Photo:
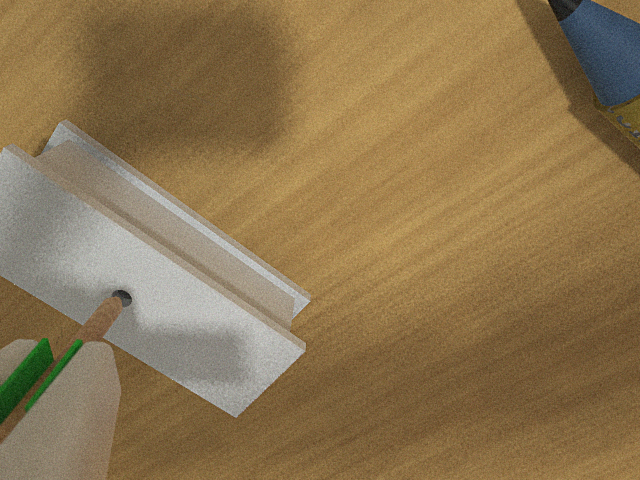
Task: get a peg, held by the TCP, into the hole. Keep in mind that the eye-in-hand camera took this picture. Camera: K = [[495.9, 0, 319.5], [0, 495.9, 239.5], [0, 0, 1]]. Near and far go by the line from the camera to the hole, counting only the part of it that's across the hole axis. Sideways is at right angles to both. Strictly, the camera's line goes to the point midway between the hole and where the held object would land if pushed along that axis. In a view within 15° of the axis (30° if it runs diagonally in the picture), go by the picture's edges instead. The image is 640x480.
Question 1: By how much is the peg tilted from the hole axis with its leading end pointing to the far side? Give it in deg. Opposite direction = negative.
6
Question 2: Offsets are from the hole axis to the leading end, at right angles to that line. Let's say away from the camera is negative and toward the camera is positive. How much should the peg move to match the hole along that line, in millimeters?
-0.8 mm
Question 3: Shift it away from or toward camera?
Away
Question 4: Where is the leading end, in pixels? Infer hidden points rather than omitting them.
[116, 301]
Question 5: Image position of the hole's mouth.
[121, 298]
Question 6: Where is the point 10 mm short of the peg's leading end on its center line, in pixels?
[97, 325]
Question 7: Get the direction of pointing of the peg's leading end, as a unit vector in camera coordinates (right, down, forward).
[-0.02, -0.36, 0.93]
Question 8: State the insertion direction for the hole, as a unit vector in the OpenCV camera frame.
[0.04, -0.44, 0.90]
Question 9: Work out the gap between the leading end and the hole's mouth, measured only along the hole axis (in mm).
2.4 mm
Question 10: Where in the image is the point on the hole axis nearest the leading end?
[117, 304]
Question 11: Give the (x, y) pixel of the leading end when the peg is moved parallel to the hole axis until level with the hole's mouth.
[121, 294]
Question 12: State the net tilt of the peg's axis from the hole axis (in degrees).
6 degrees
